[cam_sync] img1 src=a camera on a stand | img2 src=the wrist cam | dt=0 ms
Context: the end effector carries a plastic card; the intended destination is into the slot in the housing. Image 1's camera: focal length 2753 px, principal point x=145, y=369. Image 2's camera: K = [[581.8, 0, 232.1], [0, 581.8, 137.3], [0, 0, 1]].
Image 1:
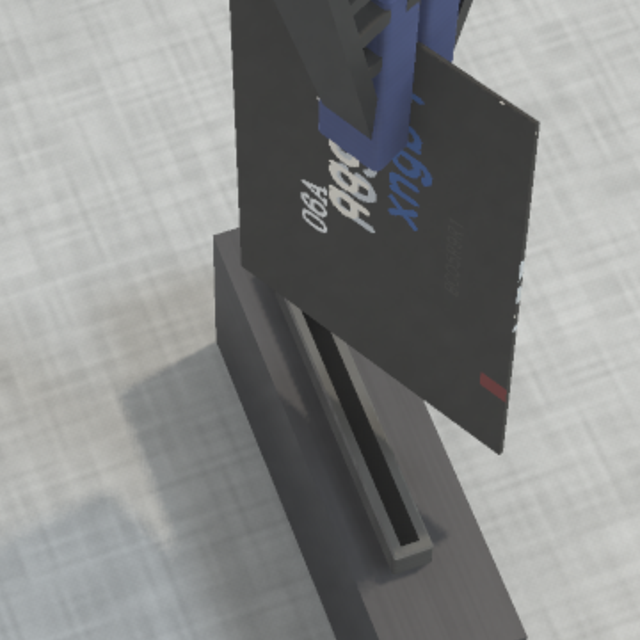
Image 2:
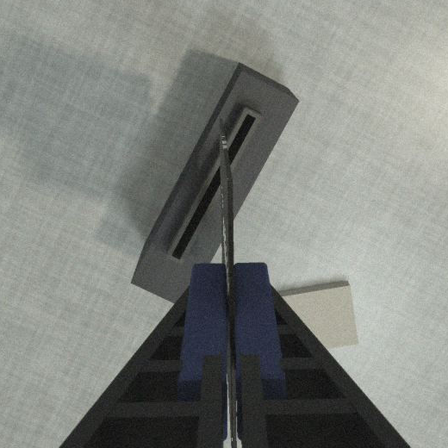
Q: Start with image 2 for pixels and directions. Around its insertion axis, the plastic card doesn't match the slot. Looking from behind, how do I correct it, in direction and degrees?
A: Clockwise by 28°

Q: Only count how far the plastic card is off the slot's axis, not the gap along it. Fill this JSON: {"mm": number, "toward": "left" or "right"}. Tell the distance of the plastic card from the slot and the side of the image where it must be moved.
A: {"mm": 3, "toward": "left"}

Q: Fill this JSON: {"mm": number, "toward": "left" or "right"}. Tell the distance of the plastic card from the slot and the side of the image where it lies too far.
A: {"mm": 3, "toward": "right"}

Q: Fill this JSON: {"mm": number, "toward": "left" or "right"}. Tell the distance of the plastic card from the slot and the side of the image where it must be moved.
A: {"mm": 3, "toward": "left"}

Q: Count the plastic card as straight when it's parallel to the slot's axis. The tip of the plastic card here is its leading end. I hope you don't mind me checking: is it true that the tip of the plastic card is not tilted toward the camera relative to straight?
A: Yes

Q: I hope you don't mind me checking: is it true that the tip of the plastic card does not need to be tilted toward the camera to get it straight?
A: No

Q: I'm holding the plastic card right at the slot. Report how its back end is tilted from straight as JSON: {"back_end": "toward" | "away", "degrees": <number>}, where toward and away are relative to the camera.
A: {"back_end": "toward", "degrees": 3}

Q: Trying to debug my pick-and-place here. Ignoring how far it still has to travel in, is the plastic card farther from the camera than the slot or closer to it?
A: Farther

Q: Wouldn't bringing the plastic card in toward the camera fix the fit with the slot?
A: Yes
